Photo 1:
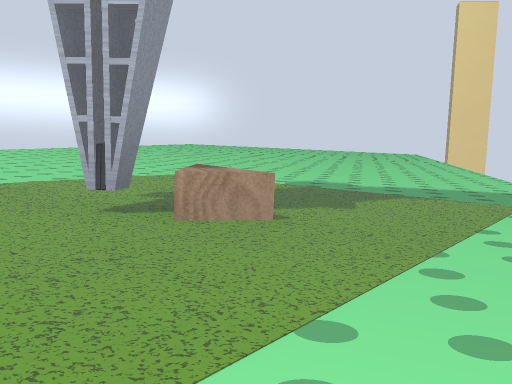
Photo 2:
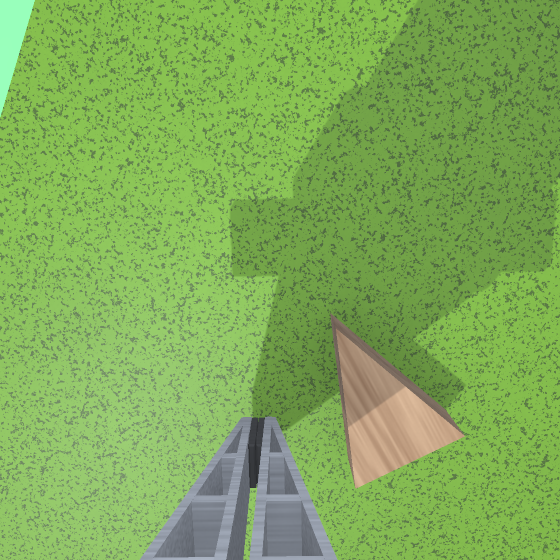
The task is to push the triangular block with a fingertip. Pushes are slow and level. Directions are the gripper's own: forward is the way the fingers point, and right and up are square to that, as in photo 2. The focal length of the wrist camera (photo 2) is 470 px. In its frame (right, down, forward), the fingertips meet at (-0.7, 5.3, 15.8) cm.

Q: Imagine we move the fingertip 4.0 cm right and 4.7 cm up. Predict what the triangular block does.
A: It slides, and turns clockwise by about 35° (seen from above).

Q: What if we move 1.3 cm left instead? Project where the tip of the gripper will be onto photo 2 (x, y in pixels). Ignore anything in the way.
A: (220, 437)

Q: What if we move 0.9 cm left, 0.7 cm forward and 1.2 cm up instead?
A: (232, 395)
